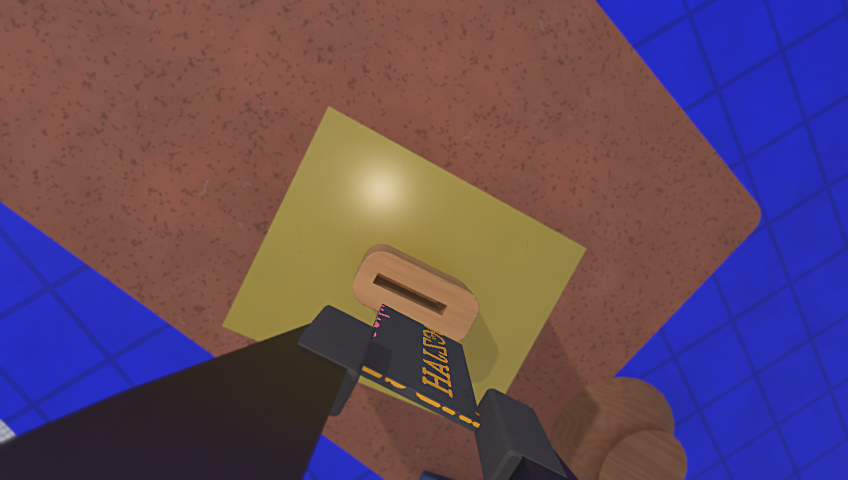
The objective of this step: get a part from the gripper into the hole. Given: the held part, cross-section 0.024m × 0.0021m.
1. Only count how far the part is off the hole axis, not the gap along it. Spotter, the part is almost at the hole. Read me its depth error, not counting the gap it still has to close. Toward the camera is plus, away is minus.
-2 mm

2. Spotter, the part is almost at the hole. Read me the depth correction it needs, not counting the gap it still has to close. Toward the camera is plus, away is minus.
+2 mm

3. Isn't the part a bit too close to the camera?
No

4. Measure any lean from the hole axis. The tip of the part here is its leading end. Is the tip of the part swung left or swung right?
It's swung right.

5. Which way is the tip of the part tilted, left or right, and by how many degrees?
Right, 7 degrees
